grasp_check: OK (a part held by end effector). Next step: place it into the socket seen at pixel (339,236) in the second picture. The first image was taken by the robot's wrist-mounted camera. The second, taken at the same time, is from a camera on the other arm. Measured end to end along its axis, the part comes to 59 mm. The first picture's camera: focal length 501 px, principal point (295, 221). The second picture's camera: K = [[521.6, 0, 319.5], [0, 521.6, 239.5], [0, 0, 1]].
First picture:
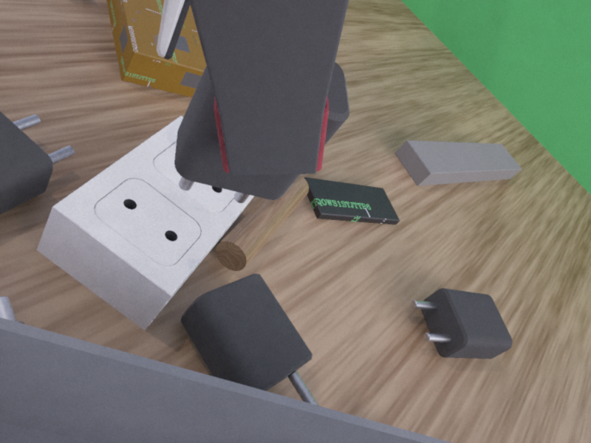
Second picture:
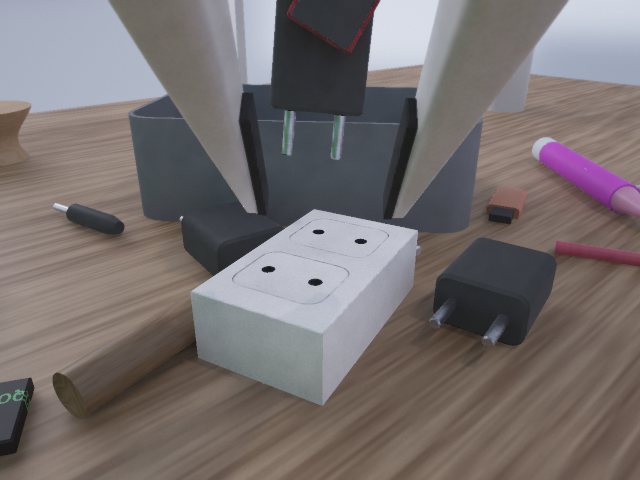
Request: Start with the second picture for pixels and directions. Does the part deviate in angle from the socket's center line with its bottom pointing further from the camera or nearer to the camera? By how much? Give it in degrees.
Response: 9.7° nearer
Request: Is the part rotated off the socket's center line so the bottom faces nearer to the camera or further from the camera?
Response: Nearer
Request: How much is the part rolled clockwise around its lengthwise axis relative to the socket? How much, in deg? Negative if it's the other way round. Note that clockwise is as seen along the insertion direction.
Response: -31.4
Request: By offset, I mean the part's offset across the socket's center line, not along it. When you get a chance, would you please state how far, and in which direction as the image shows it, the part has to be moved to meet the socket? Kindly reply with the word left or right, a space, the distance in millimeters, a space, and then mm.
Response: right 11 mm
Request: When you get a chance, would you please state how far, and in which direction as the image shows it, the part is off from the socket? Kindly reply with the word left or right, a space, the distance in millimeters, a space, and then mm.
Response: left 11 mm
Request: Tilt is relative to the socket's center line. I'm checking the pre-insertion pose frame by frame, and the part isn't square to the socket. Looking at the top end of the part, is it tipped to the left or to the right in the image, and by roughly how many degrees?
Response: To the right, about 5.1°
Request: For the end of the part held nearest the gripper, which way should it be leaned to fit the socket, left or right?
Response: left
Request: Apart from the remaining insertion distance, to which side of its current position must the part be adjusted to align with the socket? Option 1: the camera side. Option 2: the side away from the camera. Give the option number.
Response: 1
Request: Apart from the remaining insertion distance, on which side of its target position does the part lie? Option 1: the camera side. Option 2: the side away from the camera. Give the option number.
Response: 2
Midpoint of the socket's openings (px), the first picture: (150, 220)
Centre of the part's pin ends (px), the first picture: (212, 192)
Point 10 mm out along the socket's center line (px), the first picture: (160, 203)
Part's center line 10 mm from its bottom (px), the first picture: (222, 176)
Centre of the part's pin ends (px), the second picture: (311, 157)
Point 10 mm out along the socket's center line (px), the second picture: (339, 213)
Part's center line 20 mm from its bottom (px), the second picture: (316, 104)
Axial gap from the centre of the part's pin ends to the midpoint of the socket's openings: 31 mm
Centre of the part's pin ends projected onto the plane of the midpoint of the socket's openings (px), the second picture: (311, 229)
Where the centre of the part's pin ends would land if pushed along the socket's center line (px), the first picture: (177, 243)
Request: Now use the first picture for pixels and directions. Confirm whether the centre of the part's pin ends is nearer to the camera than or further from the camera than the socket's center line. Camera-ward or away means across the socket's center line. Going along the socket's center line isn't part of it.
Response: Nearer
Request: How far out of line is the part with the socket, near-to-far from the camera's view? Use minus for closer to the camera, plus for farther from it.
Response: -3 mm
